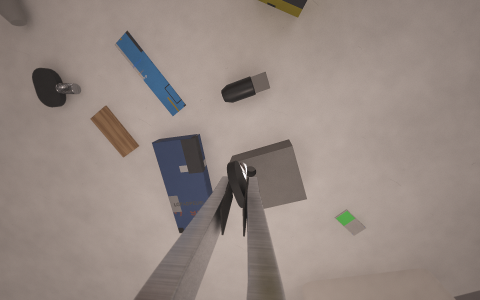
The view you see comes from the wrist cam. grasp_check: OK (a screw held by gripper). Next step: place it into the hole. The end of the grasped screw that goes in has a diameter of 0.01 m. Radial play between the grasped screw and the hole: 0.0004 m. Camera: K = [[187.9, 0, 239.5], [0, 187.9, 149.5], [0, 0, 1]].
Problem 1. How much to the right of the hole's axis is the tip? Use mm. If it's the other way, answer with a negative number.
-8
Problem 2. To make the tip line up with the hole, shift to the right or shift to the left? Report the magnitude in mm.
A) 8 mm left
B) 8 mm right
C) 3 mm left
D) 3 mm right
B
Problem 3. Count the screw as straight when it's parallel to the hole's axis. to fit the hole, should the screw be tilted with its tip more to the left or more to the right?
right
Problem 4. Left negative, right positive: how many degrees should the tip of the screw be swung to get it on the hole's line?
2.4°
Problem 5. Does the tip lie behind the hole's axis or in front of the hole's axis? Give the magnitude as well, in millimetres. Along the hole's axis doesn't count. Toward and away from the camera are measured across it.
in front, 4 mm
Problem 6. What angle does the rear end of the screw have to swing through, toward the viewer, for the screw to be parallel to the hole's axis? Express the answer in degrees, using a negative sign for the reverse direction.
1.9
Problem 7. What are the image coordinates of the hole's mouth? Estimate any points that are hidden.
(250, 171)
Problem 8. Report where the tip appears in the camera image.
(241, 167)
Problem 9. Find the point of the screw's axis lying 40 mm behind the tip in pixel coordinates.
(238, 193)
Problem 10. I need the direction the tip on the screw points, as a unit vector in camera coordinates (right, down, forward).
[0.07, -0.35, 0.93]
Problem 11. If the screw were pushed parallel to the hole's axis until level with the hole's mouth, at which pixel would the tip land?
(241, 166)
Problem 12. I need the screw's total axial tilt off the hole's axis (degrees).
3.1°
